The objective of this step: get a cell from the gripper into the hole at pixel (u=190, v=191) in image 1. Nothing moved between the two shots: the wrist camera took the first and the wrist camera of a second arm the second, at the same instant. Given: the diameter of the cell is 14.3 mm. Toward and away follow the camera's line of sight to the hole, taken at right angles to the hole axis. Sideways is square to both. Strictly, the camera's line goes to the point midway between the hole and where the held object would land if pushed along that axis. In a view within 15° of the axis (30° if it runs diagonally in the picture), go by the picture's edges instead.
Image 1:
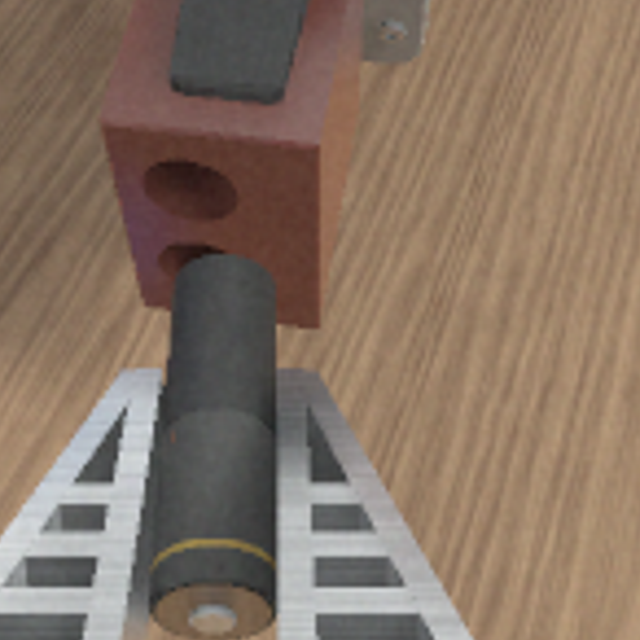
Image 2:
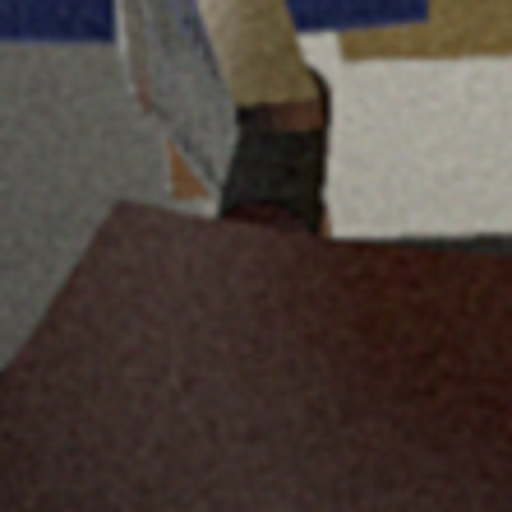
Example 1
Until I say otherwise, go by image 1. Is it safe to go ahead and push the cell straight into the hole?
No. Tilt the cell's back end 7.4° left and 13.7° away from the camera, pivoting on its leading end. Shift the cell 8 mm left and 7 mm away from the camera. Then push it straight in.
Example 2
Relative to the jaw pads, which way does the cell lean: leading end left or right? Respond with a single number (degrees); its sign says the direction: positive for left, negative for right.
0.0
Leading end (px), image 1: (224, 289)
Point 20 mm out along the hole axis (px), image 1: (161, 304)
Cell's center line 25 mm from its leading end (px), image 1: (219, 434)
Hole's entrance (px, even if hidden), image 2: (257, 299)
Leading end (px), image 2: (266, 244)
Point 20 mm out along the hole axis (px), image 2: (300, 194)
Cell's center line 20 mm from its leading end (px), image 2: (277, 175)
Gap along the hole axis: 19 mm
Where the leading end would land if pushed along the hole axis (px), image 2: (223, 345)
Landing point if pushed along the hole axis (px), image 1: (250, 177)
